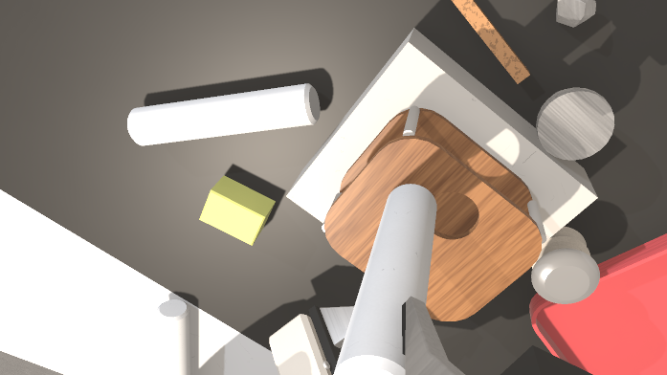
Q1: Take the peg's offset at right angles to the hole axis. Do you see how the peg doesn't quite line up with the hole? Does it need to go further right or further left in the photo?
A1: It needs to go further right.
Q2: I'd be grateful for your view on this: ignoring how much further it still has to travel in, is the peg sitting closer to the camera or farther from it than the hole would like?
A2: closer
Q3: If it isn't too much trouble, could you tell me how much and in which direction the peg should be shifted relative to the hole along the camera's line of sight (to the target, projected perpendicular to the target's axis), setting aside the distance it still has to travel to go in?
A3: 3.9 mm away from the camera
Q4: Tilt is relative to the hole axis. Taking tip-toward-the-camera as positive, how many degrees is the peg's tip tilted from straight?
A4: -2 degrees
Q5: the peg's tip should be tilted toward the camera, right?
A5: yes
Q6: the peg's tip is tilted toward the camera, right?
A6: no
